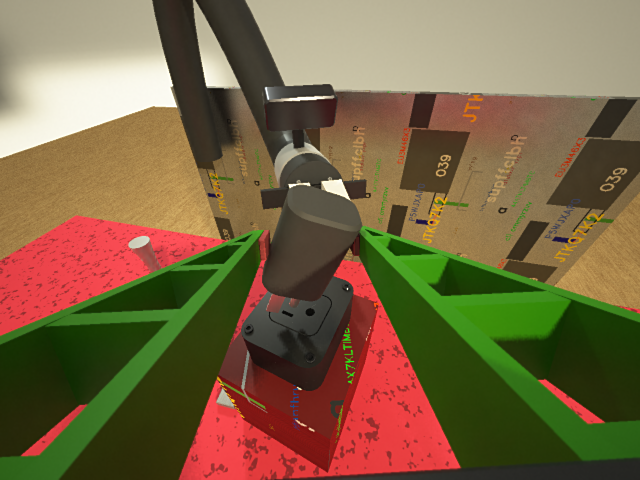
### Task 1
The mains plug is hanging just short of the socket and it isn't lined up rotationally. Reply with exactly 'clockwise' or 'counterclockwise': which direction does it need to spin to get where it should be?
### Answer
clockwise
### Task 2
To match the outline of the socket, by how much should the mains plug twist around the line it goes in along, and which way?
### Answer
Clockwise, 28°.
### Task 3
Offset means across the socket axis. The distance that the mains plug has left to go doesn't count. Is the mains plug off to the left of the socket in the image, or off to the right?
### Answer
It's off to the left.
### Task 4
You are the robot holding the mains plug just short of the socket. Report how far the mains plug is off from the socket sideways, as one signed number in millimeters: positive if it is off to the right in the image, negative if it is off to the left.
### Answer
-9.6 mm
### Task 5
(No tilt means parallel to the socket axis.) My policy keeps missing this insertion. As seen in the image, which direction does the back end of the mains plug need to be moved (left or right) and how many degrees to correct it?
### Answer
Left, 21 degrees
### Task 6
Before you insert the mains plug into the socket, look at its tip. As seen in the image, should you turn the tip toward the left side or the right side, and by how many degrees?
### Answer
The right side, 21 degrees
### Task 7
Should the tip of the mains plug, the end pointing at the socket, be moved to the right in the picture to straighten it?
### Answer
Yes
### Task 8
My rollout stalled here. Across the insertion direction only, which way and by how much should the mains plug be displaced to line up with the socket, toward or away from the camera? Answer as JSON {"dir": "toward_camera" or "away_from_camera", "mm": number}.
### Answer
{"dir": "away_from_camera", "mm": 2.9}
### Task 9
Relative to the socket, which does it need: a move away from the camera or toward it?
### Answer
away
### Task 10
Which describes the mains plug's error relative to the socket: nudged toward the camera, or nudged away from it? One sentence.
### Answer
It's nudged toward the camera.
